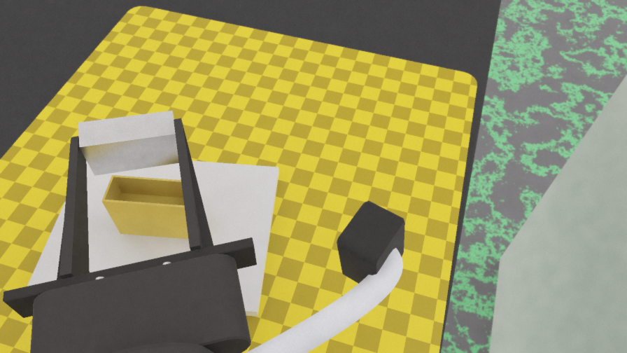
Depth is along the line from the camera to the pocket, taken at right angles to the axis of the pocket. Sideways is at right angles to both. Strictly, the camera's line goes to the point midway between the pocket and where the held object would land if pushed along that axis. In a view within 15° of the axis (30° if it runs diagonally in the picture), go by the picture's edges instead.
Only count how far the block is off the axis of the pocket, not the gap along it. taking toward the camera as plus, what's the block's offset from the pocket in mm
-6.4 mm
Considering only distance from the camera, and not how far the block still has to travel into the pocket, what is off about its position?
It is too far from the camera
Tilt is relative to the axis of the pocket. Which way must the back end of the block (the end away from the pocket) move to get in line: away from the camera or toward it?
Away from the camera
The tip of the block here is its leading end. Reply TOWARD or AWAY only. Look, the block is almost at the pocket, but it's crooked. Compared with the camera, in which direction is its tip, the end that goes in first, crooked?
AWAY
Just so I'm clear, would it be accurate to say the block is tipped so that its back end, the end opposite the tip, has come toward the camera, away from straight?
Yes
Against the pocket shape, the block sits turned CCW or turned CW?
CCW
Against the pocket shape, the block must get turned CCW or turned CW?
CW
